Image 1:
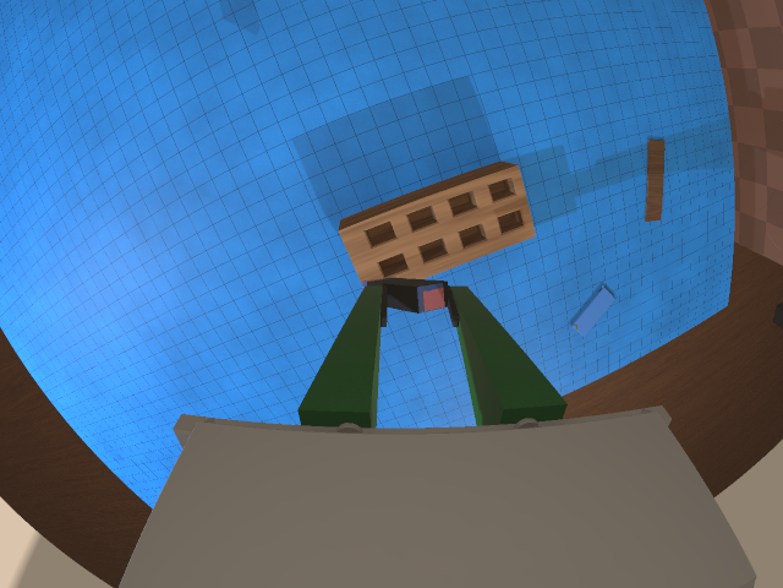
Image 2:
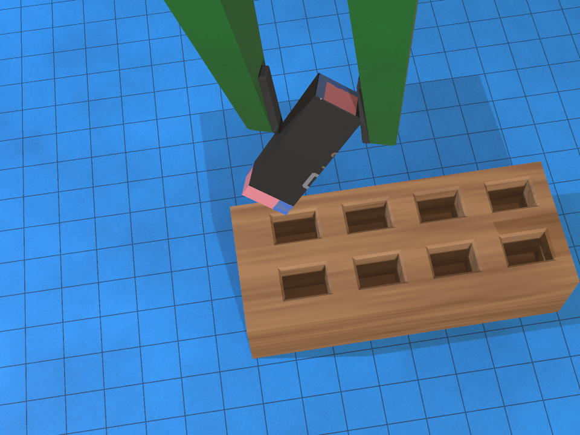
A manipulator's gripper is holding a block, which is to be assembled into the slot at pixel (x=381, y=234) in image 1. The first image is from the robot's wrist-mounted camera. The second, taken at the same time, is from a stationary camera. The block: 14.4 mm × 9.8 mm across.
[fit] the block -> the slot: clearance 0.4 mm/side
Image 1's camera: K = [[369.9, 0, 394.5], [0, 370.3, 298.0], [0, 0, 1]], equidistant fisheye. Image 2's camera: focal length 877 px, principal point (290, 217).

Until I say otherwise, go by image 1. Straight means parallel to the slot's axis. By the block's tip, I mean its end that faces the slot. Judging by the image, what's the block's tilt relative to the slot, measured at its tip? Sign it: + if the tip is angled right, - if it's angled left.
-28°
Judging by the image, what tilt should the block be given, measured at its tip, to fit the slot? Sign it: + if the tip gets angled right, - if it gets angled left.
28°
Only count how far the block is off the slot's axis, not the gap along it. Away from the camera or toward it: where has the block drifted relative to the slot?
Away from it
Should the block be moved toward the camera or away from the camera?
toward the camera
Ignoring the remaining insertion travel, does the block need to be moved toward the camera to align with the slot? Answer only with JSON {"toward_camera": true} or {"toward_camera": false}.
{"toward_camera": true}
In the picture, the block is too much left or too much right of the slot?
Too much left
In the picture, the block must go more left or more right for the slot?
More right
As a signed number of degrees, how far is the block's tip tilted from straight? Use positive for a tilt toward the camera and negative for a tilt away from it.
-14°
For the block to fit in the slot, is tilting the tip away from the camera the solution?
No
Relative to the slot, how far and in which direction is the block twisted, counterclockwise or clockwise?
It's twisted 20° clockwise.
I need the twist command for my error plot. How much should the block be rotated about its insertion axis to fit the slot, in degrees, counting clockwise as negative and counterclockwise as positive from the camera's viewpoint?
20°
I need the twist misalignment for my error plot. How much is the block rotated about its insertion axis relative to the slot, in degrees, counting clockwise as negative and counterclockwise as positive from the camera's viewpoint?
-20°
